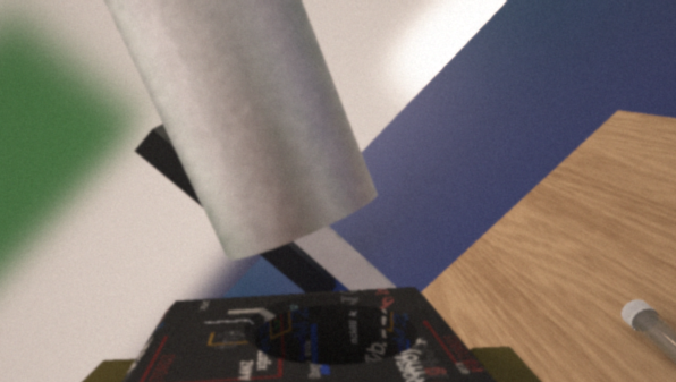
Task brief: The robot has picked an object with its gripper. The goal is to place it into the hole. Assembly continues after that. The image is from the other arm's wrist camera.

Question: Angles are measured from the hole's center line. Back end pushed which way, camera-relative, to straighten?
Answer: Toward the camera.
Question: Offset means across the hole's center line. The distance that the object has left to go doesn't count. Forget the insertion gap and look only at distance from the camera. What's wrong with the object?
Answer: Too far from the camera.
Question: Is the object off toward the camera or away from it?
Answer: away
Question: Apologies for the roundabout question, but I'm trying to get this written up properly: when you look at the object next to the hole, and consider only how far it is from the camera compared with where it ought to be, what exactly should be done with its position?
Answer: Move it closer to the camera
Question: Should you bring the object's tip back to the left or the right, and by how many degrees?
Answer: The left, 21°
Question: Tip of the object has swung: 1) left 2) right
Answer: 2
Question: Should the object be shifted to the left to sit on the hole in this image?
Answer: No
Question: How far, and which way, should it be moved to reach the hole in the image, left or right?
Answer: 6.0 mm right
